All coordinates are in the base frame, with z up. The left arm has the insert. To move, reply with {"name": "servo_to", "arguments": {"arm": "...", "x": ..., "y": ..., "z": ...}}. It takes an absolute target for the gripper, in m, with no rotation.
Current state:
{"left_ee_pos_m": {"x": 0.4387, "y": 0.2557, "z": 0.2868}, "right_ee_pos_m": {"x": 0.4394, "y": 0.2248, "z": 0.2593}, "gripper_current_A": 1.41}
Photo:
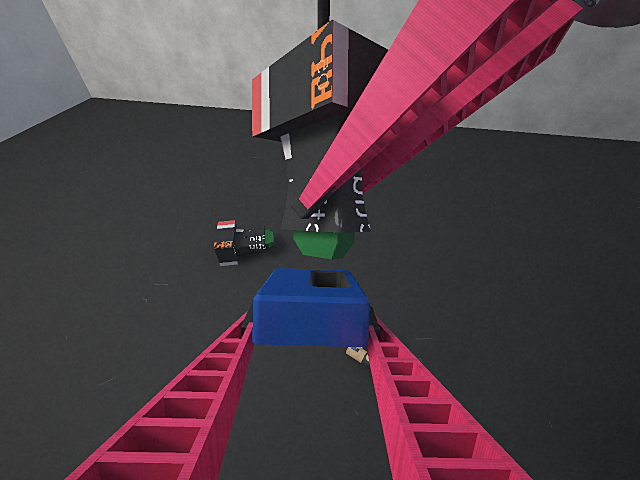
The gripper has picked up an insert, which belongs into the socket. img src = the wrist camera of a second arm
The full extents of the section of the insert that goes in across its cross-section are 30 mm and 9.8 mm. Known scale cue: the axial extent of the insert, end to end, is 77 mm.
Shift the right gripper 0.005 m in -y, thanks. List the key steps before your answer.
Now at {"x": 0.4394, "y": 0.2248, "z": 0.2593}
Move by {"x": 0.0000, "y": -0.0050, "z": 0.0000}
x: 0.4394 + 0.0000 = 0.4394
y: 0.2248 - 0.0050 = 0.2198
z: 0.2593 + 0.0000 = 0.2593
So: {"name": "servo_to", "arguments": {"arm": "right", "x": 0.4394, "y": 0.2198, "z": 0.2593}}
